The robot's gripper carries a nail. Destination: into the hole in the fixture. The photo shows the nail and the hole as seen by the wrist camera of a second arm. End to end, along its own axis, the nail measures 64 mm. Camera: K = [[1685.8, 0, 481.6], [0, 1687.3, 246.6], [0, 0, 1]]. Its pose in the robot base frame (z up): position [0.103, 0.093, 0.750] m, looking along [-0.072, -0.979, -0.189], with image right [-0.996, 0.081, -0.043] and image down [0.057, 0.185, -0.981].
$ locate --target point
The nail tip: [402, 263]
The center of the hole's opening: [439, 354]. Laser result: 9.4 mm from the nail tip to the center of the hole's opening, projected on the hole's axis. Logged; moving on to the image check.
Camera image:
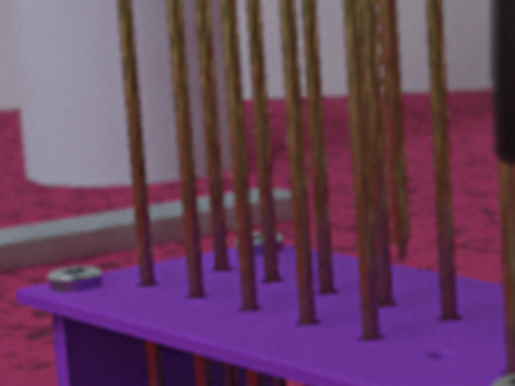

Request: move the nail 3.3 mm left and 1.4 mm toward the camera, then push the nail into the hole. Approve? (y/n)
No. That move goes the wrong way. Move the nail 3.3 mm right and 1.4 mm toward the camera. Then push it straight in.
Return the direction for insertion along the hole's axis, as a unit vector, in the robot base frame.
[0.00, 0.00, -1.00]
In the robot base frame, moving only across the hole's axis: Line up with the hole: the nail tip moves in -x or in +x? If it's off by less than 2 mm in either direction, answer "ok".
-x
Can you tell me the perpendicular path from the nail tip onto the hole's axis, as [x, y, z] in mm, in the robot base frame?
[-3.3, 1.5, 0.0]
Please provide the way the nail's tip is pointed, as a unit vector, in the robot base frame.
[0.00, 0.00, -1.00]
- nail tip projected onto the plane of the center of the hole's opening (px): [407, 352]
